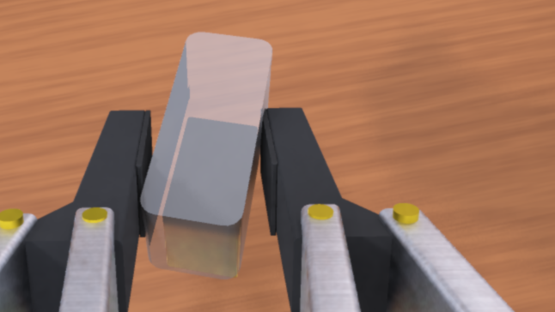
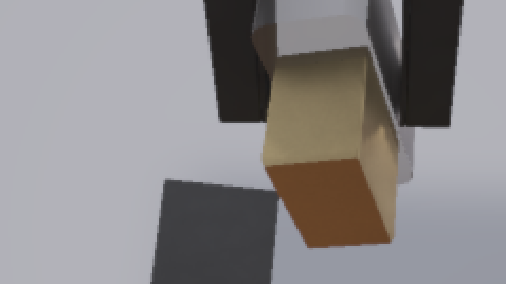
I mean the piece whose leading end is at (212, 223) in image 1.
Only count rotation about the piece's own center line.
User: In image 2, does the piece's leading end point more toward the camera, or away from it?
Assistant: toward
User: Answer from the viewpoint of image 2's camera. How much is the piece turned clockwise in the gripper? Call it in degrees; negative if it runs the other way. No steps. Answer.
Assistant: -12
